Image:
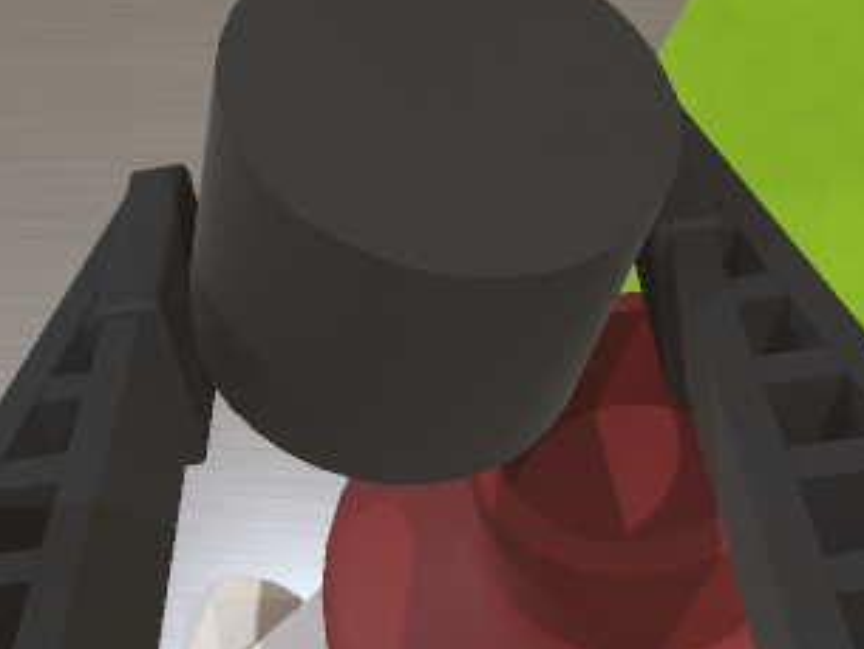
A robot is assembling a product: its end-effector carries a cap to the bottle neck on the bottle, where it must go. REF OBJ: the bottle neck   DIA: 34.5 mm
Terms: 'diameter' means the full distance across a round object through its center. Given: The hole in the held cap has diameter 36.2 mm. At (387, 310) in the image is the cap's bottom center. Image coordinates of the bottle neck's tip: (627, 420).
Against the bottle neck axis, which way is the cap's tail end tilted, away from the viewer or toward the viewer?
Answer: Toward
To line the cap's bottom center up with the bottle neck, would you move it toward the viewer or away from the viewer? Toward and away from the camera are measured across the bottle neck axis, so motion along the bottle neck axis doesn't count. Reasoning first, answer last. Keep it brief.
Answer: Bottom at (387, 310), bottle neck at (627, 420)
Gap along the axis ≈ 15.3 mm
Pushed straight on, it lands at (411, 398)
Its miss has a component of 58.5 px away from the viewer
Scale that way ≈ 7.95 px/mm
Offset = 58.5 / 7.95 = 7.4 mm
Answer: Toward
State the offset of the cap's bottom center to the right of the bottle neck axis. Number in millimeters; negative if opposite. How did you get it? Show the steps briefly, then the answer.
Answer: Bottom at (387, 310), bottle neck at (627, 420)
Gap along the axis ≈ 15.3 mm
Pushed straight on, it lands at (411, 398)
Its miss has a component of 208.9 px to the left
Scale that way ≈ 9.61 px/mm
Offset = 208.9 / 9.61 = 21.7 mm
Answer: -21.7
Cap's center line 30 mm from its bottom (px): (447, 104)
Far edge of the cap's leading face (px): (372, 160)
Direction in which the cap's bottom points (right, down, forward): [-0.17, 0.62, 0.76]
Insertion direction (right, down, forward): [0.17, 0.65, 0.74]
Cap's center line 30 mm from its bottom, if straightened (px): (329, 94)
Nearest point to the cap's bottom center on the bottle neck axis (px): (619, 330)
